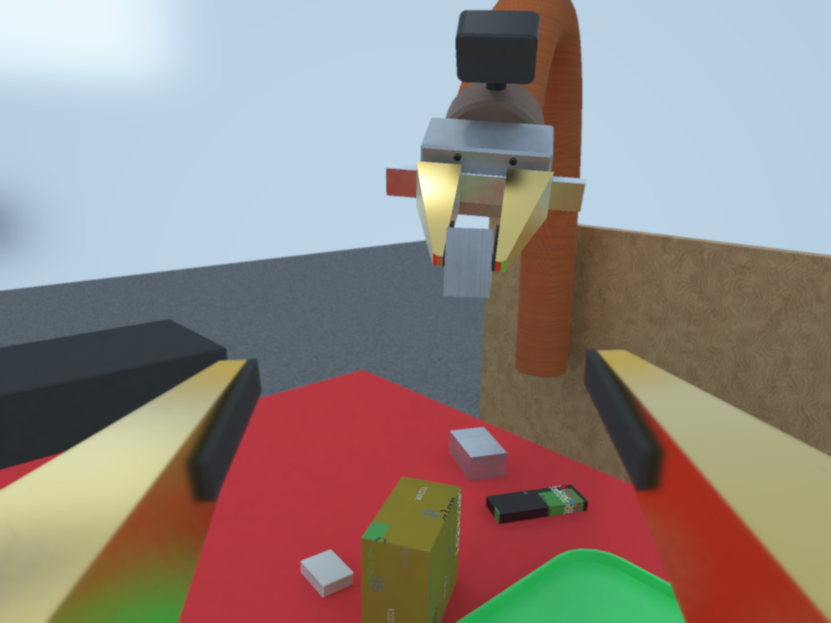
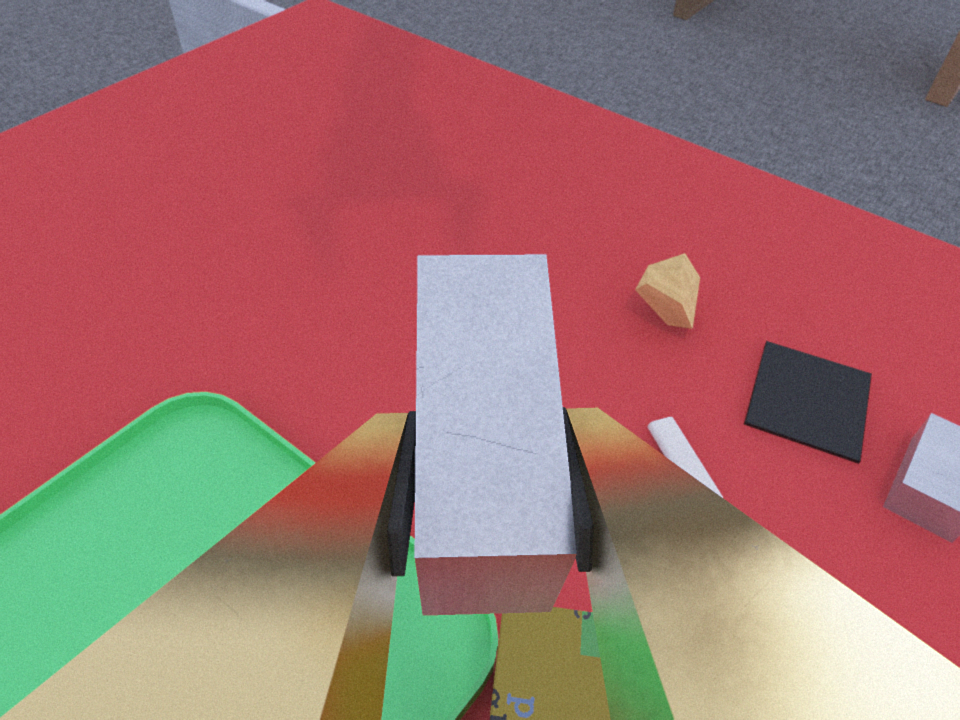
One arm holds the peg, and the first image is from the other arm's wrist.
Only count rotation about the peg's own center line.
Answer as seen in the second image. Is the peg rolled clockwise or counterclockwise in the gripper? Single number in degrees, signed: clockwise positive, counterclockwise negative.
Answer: 3

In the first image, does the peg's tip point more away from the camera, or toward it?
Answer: Toward

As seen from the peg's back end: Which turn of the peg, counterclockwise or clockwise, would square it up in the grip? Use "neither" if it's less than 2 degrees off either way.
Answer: Counterclockwise

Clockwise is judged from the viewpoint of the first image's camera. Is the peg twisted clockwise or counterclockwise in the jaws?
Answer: Counterclockwise

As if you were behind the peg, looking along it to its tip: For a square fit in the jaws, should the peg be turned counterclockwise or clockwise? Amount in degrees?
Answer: 3 degrees counterclockwise
